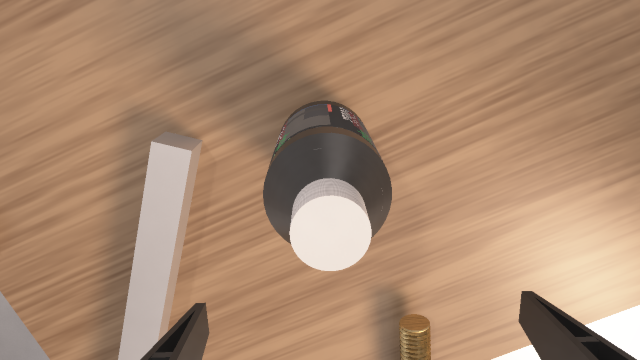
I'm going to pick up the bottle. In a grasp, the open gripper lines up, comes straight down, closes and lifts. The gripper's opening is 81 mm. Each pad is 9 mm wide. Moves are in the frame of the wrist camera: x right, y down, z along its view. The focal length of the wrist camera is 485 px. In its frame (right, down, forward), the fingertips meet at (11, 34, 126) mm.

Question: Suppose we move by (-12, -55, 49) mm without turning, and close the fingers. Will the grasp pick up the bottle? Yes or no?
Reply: No

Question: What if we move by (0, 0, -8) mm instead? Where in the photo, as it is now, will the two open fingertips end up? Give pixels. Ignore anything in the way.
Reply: (202, 327) and (535, 314)

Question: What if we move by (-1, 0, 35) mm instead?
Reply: (228, 288) and (473, 279)

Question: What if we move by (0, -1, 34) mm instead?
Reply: (231, 284) and (477, 275)

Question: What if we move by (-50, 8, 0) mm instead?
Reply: (15, 347) and (327, 335)

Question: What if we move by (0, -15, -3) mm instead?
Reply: (204, 263) and (524, 251)
